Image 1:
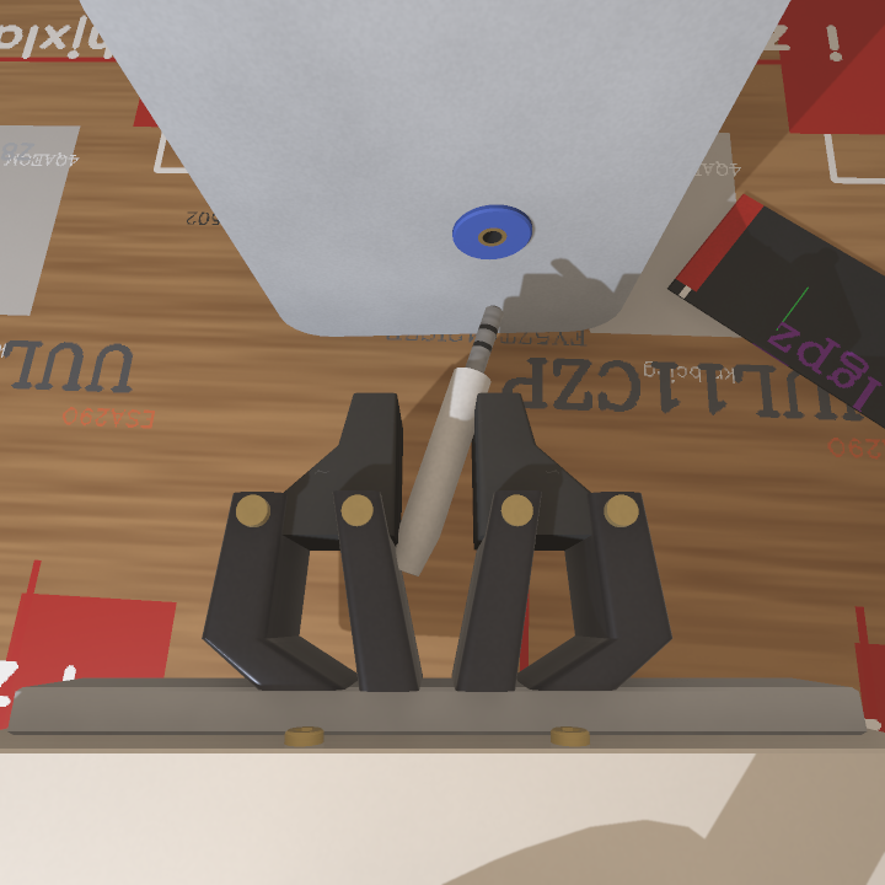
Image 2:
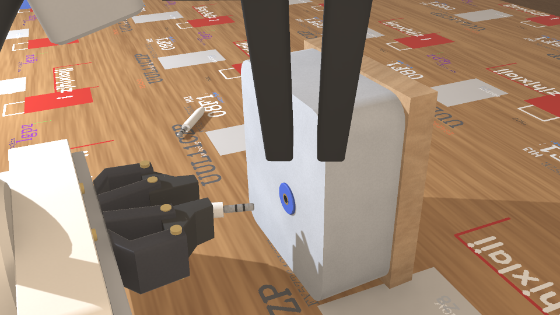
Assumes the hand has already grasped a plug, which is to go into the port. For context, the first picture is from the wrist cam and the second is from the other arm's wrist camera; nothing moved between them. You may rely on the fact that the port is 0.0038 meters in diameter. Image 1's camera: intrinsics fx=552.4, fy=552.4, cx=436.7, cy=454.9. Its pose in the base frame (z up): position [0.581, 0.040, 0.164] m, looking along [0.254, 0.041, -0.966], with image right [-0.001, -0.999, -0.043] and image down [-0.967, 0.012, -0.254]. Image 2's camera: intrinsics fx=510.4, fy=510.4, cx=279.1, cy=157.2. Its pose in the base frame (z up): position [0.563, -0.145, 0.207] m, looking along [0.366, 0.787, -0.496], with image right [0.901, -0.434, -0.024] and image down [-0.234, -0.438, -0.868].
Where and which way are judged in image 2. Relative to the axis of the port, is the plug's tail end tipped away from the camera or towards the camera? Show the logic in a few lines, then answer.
If it were straight, the plug would be seen about 73° from end-on
It's seen about 88° from end-on
Its tail end leans 88 - 73 = 15° away from the camera, so its tip points towards the camera
Final answer: away

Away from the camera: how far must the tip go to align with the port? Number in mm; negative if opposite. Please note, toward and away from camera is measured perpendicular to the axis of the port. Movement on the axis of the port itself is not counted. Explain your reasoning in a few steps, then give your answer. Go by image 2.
Image 2: tip at (254, 206), port at (285, 199)
Image 1: tip at (495, 309), port at (492, 237)
Let g be the gap along the axis, d the offset away from image 2's camera, and s the offset downward in image 2
s ≈ -0.8 mm
In image 2 it looks 14.7 mm out along the axis: 0.93 g + 0.36 d = 14.7
In image 1 it looks 0.1 mm across the axis (right is positive): -0.84 d + 0.54 s = 0.1
Solving: g = 16.1 mm, d = -0.6 mm
Final answer: 0.6

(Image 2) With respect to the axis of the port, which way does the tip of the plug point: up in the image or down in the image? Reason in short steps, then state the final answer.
Tip at (254, 206)
10 mm back along its center line: (232, 208)
If it were straight, that would be at (233, 212)
The difference has a component of 4.3 px up in the image
At about 2.23 px/mm, that's 4.3 / 2.23 = 1.9 mm
Its tail end leans asin(1.9 / 10) = 11° that way, so its tip points down in the image
Final answer: down
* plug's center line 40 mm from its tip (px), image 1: (425, 514)
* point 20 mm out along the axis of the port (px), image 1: (495, 331)
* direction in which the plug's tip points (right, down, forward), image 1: [0.32, -0.92, 0.23]
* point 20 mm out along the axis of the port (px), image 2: (246, 210)
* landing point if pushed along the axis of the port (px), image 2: (285, 197)
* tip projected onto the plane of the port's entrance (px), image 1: (492, 233)

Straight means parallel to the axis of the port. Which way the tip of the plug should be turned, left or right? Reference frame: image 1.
It should be turned to the left.

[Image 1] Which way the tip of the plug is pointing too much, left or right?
It points too much to the right.
